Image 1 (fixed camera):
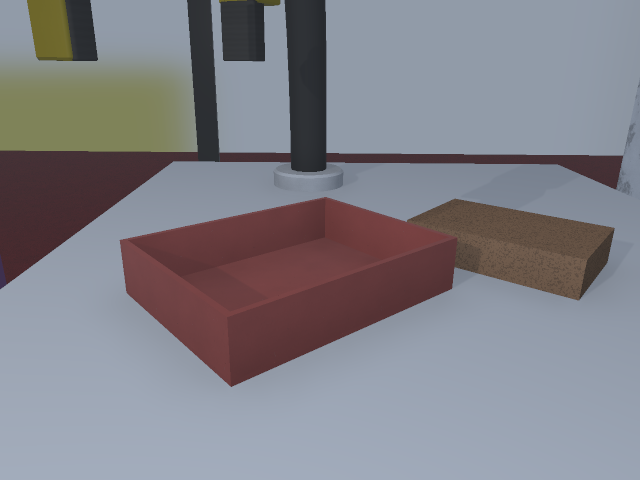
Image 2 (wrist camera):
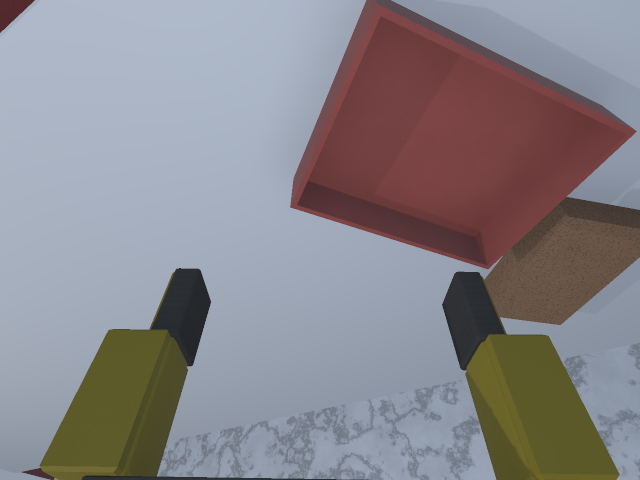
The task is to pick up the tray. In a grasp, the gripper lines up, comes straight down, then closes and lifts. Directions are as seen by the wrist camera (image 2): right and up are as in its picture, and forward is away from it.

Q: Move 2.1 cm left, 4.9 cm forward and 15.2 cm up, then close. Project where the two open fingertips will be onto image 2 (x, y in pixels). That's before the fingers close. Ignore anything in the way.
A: (196, 5) and (379, 7)

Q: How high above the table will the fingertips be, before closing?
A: 1.2 cm

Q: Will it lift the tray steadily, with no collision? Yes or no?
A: No

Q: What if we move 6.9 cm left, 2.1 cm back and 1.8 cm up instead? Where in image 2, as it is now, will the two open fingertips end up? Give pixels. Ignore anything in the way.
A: (2, 244) and (281, 248)

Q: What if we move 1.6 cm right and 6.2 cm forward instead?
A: (265, 272) and (437, 274)

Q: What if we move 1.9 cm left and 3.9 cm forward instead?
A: (193, 276) and (385, 279)

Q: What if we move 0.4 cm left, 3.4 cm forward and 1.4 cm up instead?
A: (218, 251) and (415, 253)
